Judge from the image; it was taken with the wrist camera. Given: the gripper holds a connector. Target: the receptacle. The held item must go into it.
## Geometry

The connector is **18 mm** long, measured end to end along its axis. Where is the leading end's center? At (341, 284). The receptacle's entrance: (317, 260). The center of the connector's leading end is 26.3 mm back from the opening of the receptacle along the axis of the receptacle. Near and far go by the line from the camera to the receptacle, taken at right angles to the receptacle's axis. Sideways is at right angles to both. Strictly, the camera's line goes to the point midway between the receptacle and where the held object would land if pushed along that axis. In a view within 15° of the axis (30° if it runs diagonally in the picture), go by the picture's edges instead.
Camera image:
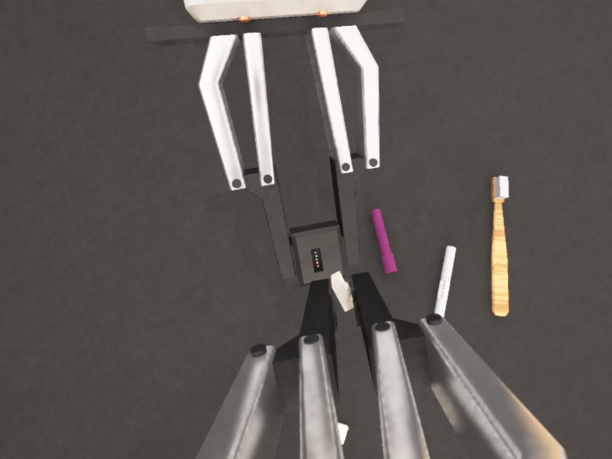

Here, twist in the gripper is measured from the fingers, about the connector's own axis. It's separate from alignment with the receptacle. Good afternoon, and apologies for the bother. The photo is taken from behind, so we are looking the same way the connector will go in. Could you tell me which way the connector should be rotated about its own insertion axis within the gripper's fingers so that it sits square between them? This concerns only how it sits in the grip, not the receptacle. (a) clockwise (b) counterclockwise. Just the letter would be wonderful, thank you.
a
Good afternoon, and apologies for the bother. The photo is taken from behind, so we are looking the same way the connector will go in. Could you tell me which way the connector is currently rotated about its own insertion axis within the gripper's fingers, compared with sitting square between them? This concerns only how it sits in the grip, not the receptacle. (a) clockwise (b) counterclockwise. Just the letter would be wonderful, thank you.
b
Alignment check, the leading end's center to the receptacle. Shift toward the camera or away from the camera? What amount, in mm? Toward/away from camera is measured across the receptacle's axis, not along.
Toward, 7 mm
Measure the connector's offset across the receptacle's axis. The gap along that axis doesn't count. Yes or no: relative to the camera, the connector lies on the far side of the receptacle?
Yes
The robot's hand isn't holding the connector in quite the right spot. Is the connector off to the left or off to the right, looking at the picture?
It's off to the right.
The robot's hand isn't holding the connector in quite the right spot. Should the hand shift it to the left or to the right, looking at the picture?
It should shift it to the left.
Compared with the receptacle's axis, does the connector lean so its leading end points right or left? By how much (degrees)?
Right, 5.7°
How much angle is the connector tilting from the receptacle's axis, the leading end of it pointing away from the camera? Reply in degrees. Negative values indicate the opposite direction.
10.2
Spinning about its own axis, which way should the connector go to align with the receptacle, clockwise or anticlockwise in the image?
It should go clockwise.
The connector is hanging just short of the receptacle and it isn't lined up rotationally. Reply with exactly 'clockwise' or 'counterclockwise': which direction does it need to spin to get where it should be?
clockwise
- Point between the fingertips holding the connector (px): (342, 293)
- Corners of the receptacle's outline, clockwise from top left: (310, 249), (319, 247), (323, 270), (314, 272)
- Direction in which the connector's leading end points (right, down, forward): [-0.06, -0.09, 0.99]
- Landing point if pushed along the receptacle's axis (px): (331, 266)
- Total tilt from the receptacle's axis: 11.7°
